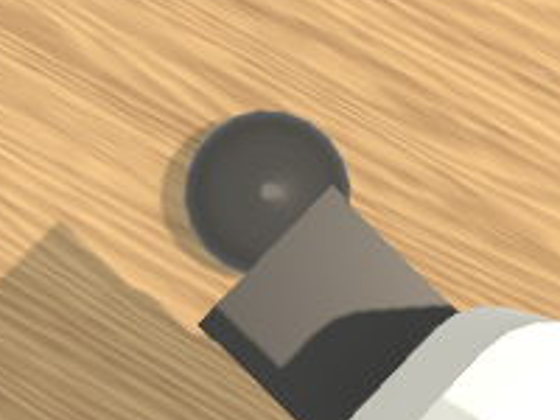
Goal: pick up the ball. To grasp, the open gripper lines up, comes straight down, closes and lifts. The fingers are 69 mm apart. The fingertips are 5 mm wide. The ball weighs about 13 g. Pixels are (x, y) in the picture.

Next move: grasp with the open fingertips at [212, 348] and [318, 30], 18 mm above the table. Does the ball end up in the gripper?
Yes.
